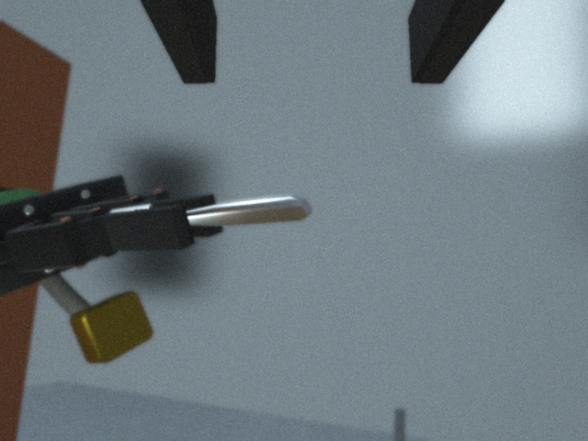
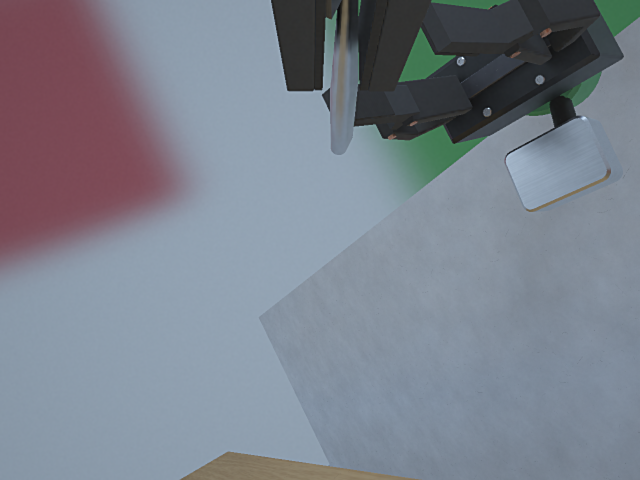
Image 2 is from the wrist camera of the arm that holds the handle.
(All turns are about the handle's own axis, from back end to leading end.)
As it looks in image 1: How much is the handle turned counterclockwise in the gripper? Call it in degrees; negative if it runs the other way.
26

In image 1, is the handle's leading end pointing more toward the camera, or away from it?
toward

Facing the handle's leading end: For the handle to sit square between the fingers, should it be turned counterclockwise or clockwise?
clockwise
